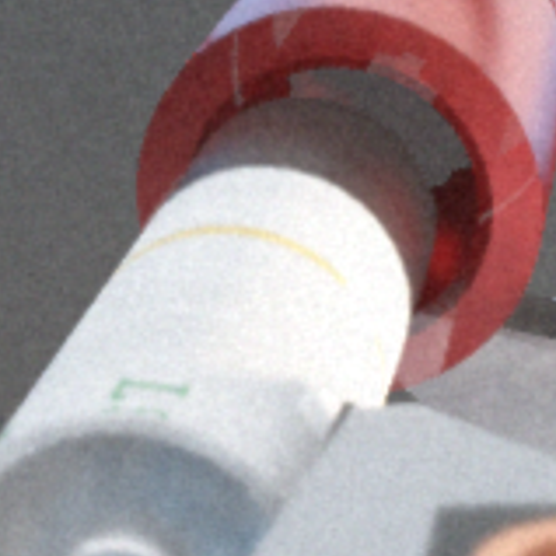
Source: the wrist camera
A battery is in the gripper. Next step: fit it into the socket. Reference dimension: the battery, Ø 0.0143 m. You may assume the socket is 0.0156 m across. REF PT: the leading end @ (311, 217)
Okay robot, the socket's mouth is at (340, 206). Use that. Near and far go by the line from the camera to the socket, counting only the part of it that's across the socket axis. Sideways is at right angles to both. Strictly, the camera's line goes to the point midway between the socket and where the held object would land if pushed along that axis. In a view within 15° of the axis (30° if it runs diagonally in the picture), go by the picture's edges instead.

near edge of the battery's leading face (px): (363, 109)
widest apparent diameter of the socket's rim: 278 px
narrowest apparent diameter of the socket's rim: 258 px
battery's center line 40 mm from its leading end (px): (175, 488)
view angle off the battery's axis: 19°
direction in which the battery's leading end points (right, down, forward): [-0.02, -0.36, 0.93]
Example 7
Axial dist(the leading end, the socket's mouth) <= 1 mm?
yes
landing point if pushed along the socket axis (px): (311, 217)
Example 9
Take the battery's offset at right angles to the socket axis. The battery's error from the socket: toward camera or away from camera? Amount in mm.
Away from camera, 1 mm.
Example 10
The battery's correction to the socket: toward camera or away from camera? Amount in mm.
Toward camera, 1 mm.
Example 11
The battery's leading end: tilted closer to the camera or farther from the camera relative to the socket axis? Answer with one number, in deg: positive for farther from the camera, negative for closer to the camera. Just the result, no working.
0
